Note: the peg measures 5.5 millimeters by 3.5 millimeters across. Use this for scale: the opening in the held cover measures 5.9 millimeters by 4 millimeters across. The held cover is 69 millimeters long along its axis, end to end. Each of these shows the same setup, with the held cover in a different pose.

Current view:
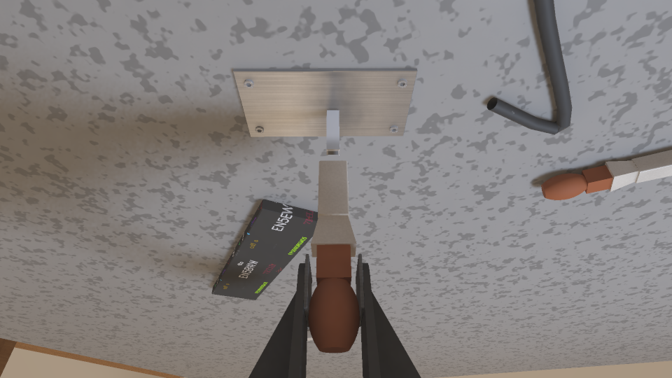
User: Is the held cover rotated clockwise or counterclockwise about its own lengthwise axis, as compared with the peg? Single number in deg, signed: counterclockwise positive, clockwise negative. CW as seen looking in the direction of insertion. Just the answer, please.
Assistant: 0
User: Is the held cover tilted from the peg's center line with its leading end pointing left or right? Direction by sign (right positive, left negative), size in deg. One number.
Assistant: 0
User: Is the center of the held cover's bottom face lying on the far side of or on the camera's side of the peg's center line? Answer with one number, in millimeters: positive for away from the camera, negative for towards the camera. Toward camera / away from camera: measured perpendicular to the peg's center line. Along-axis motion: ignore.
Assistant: 0.0
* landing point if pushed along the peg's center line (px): [333, 153]
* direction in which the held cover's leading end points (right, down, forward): [-0.01, -0.81, 0.58]

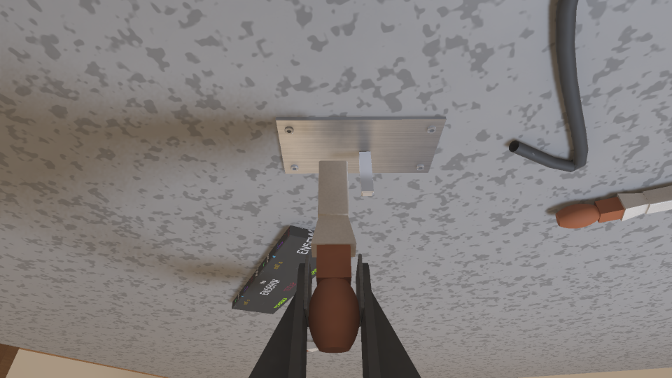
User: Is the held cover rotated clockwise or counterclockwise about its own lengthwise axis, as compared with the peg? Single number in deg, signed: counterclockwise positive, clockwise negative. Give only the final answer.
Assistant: 0
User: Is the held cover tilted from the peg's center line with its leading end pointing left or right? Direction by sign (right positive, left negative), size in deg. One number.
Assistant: 0
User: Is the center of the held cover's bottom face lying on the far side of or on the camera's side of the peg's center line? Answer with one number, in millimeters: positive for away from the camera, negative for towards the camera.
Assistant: -20.5
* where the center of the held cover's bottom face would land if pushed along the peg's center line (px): [333, 167]
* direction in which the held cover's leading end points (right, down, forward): [-0.01, -0.81, 0.58]

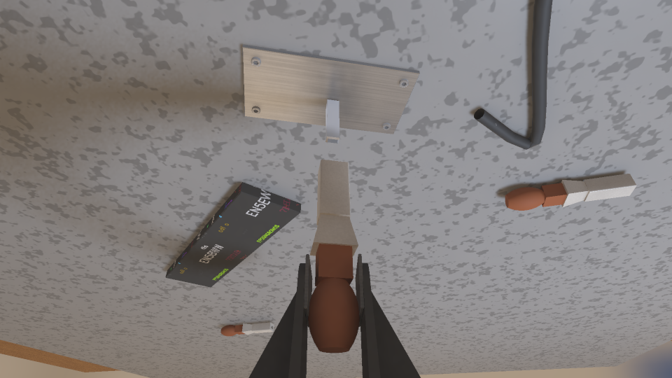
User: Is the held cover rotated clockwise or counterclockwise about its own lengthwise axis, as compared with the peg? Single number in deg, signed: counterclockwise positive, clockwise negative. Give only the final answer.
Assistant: 0
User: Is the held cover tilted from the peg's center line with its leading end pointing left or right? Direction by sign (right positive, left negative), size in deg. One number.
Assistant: 0
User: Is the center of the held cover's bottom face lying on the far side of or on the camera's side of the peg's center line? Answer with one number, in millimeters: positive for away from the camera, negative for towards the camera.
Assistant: 0.0
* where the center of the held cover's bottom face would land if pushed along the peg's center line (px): [333, 141]
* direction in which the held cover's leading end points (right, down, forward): [-0.01, -0.81, 0.58]

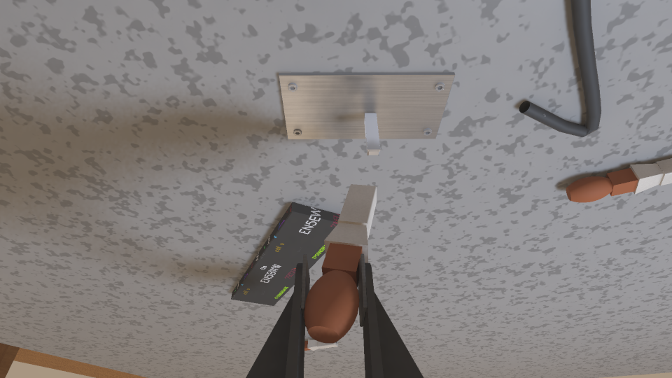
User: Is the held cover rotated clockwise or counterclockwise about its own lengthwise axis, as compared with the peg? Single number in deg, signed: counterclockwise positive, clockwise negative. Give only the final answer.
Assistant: 5
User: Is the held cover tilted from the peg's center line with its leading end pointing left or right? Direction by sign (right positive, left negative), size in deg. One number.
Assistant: 11
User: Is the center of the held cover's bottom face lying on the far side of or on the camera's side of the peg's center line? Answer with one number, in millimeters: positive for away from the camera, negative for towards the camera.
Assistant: 9.4
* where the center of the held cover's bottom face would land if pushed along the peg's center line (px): [361, 168]
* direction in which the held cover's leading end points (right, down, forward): [0.22, -0.56, 0.80]

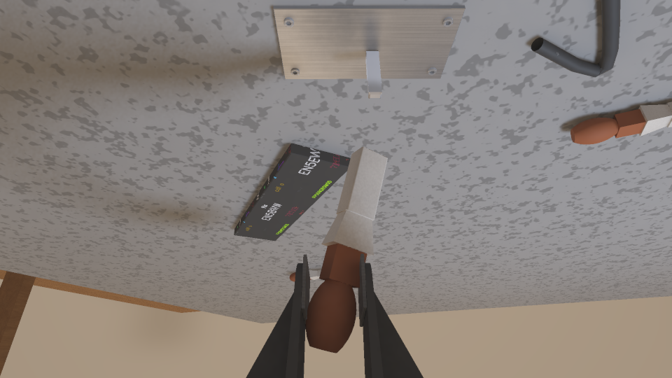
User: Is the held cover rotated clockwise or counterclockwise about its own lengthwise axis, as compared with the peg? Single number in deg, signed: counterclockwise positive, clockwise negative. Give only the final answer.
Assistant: -26
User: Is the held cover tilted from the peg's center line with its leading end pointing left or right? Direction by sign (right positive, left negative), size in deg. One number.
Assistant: 15
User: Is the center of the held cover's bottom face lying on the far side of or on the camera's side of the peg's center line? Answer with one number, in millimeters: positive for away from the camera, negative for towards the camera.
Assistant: -0.6
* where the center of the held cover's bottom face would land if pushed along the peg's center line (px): [366, 96]
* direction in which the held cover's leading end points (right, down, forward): [0.24, -0.91, 0.35]

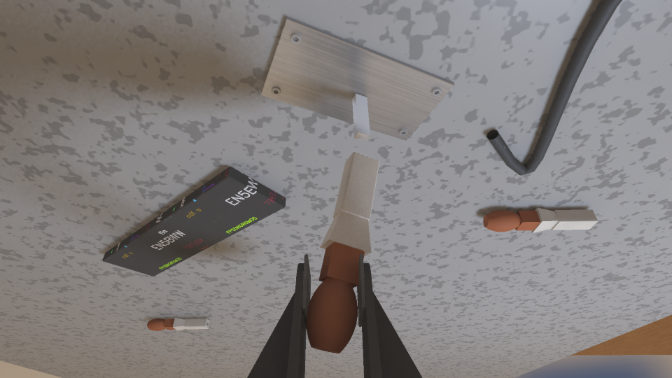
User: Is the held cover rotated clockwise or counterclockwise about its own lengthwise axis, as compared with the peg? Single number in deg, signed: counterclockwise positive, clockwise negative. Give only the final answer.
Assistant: 3
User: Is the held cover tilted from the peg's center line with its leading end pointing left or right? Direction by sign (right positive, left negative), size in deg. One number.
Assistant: 12
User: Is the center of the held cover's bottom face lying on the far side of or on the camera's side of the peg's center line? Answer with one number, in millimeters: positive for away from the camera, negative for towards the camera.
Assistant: 1.9
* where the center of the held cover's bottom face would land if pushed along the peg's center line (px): [360, 141]
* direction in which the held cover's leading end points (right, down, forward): [0.20, -0.86, 0.47]

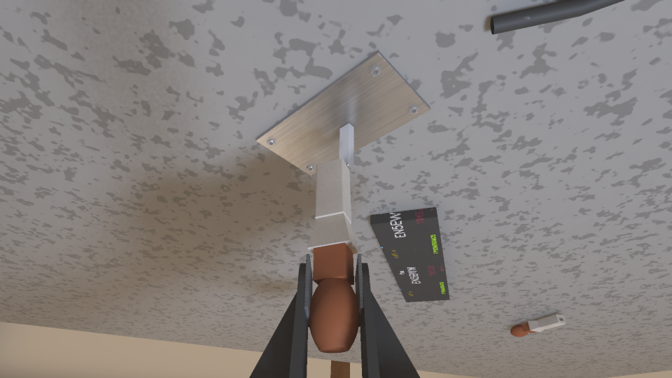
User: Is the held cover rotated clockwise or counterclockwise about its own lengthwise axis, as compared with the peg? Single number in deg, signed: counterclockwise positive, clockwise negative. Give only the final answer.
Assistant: -22
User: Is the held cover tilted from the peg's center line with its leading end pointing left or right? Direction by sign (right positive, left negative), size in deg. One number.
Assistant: -2
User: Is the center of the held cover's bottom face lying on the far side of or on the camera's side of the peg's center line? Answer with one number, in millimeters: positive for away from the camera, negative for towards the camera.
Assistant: -6.6
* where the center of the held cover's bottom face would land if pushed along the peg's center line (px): [333, 158]
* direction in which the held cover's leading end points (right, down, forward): [-0.01, -0.81, 0.58]

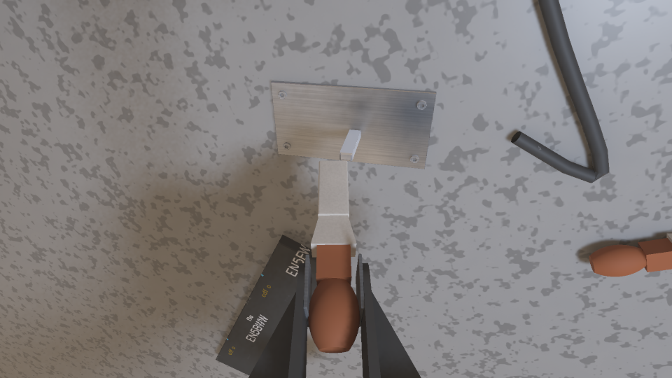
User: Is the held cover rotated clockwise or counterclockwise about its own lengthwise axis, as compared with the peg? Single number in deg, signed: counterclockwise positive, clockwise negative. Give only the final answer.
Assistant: -2
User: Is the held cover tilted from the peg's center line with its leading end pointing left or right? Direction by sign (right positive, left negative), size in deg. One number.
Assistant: -18
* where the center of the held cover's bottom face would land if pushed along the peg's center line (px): [338, 156]
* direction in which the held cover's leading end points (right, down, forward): [-0.01, -0.81, 0.58]
